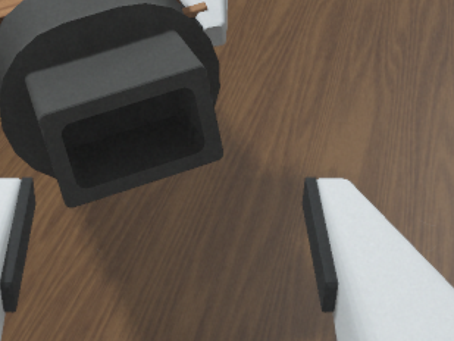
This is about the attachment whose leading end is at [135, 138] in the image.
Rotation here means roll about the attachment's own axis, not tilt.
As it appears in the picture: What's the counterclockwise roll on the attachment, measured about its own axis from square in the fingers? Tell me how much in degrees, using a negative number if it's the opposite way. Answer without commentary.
+8
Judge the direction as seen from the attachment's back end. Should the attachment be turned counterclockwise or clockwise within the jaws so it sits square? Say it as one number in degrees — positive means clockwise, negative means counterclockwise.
-8
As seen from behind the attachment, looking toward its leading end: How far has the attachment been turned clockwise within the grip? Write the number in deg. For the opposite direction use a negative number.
+8
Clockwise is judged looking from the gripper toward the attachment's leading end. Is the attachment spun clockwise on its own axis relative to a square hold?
yes
